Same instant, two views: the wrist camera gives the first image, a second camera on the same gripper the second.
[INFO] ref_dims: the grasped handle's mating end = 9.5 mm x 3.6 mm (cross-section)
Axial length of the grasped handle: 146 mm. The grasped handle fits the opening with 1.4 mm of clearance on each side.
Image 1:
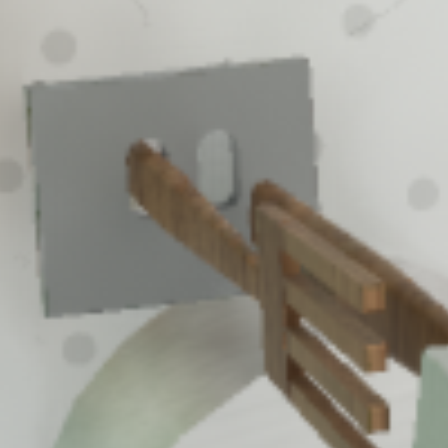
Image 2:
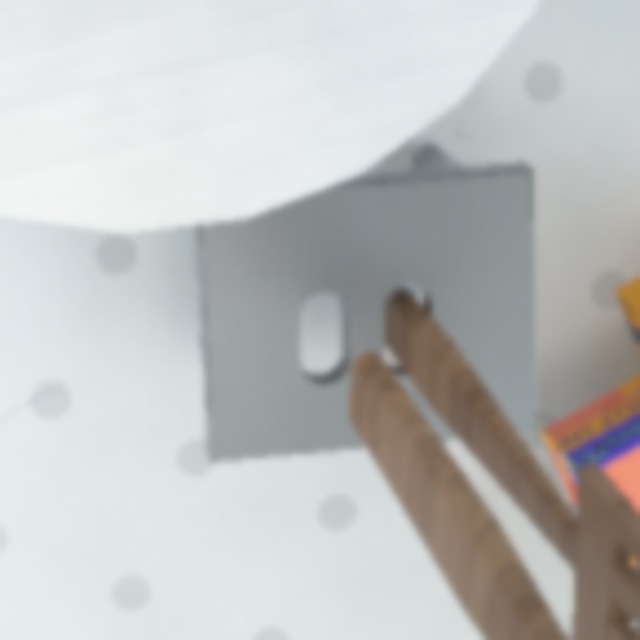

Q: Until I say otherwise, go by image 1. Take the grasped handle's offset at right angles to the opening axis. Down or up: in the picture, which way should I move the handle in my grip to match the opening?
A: up

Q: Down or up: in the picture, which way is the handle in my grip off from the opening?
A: down

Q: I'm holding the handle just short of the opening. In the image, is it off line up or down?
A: down

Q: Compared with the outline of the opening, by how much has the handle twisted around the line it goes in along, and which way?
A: Clockwise, 5°.
